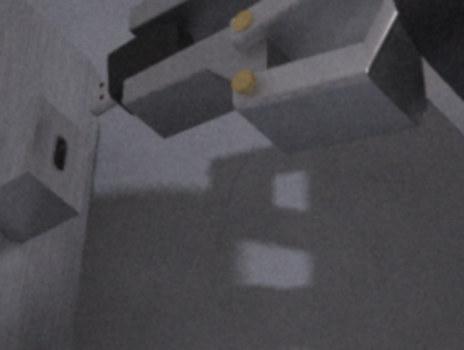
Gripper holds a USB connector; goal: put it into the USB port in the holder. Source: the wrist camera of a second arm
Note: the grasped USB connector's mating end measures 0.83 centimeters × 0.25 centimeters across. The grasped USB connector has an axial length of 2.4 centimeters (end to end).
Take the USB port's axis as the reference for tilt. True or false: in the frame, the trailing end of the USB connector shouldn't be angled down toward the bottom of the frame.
False

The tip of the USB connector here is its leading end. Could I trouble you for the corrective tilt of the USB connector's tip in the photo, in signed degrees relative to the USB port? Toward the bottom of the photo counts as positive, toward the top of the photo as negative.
-3.0°

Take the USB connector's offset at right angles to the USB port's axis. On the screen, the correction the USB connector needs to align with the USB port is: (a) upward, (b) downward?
(b) downward

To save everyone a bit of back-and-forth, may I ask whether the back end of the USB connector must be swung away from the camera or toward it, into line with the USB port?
Toward

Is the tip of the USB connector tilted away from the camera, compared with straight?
No

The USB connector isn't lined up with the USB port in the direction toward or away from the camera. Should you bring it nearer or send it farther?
Nearer
